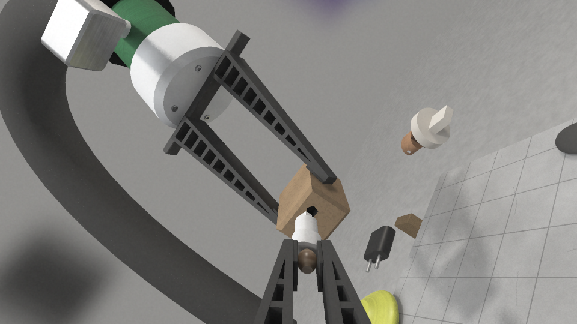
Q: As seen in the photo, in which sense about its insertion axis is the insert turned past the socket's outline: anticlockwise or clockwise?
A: anticlockwise

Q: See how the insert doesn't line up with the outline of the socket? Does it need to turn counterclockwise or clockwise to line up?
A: clockwise

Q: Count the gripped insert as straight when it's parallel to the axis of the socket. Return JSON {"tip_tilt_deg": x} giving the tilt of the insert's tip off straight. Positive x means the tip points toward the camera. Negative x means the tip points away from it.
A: {"tip_tilt_deg": 2}

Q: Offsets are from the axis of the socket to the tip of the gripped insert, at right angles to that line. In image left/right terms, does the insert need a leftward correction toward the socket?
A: No

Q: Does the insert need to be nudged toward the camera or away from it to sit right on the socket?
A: Away from it

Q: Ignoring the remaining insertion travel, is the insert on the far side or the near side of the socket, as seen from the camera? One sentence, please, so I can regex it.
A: It is on the near side.

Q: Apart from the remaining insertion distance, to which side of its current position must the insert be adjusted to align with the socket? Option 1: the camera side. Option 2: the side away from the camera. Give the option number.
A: 2
